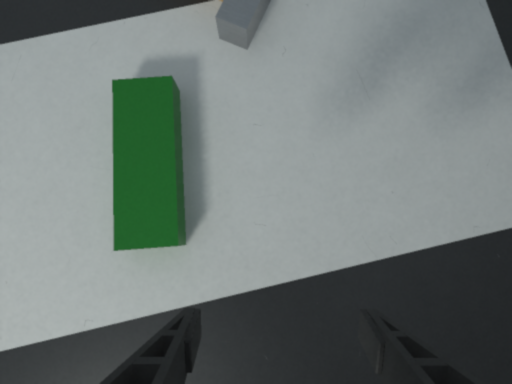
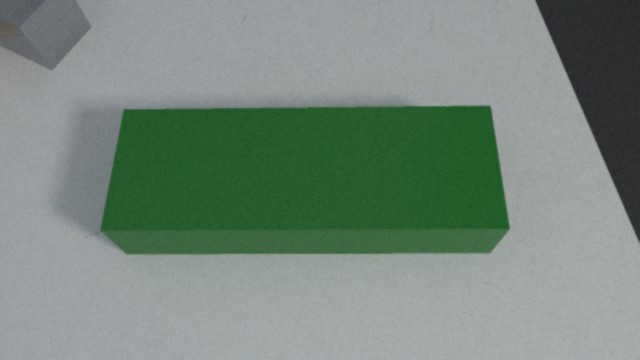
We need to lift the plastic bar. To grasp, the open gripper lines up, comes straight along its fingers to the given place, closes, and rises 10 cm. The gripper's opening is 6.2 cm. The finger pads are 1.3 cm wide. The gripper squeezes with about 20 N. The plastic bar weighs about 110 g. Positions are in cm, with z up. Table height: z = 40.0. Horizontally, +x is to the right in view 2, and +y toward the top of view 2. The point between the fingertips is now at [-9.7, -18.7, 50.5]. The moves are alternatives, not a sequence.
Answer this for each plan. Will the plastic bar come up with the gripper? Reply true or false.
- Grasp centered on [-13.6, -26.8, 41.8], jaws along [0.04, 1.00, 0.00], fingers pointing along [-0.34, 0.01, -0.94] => true
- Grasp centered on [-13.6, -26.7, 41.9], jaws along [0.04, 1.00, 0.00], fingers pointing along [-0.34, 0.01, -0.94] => true
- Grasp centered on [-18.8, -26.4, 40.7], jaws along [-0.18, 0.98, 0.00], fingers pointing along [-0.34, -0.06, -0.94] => true
